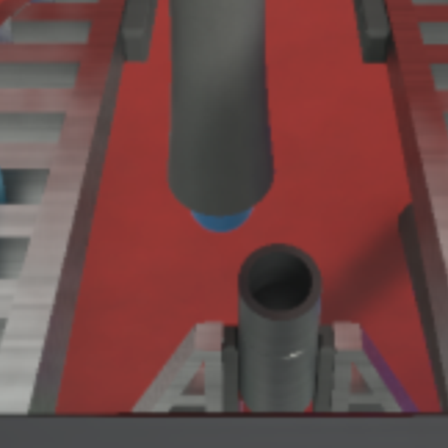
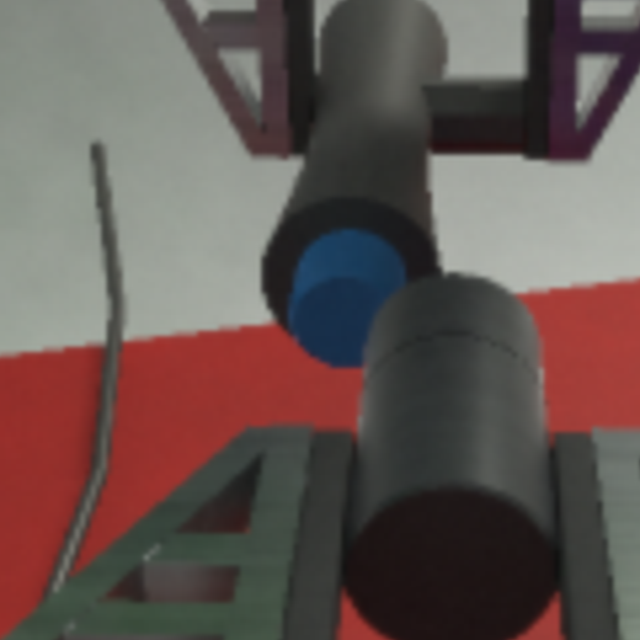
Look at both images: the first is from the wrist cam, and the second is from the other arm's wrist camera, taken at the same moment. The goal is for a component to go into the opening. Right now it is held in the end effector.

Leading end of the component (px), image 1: [221, 207]
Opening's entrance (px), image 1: [279, 280]
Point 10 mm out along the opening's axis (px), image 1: [281, 231]
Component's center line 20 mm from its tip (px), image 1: [219, 97]
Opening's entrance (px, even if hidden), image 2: [453, 350]
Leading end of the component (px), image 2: [345, 323]
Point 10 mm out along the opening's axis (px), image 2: [454, 281]
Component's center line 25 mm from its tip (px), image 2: [364, 187]
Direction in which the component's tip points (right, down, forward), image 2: [0.01, 0.47, -0.88]
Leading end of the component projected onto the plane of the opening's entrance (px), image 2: [335, 395]
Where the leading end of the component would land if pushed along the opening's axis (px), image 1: [223, 256]

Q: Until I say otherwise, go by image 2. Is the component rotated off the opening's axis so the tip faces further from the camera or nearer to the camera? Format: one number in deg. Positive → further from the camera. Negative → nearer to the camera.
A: 0

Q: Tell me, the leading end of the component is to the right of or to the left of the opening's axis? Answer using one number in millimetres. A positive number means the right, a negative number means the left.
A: -8

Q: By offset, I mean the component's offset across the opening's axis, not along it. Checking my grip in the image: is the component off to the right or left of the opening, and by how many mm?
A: Left, 8 mm

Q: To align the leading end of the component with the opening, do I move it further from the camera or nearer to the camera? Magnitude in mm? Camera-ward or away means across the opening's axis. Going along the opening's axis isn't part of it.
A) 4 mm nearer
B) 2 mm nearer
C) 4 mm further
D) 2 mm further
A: A

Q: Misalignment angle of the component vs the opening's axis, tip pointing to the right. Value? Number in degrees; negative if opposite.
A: 0

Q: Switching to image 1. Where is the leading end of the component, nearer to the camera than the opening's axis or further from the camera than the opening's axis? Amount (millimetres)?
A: Further, 4 mm

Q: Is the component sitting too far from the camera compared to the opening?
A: Yes
